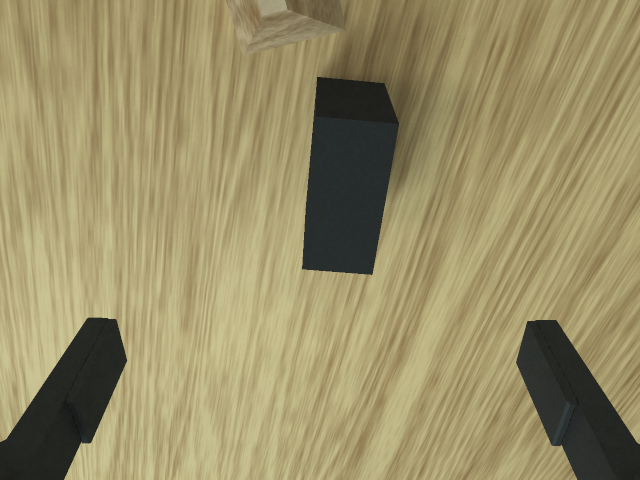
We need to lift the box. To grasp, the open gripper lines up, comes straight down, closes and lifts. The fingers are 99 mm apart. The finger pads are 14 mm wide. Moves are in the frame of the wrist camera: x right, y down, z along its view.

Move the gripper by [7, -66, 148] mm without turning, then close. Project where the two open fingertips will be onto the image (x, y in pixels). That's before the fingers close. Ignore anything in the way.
[241, 162] and [427, 162]

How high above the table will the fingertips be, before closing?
42 mm

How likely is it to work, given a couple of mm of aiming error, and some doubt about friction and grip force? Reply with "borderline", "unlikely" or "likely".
likely

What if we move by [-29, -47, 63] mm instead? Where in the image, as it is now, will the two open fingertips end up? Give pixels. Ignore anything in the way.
[106, 178] and [375, 179]

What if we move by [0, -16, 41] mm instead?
[169, 266] and [472, 267]
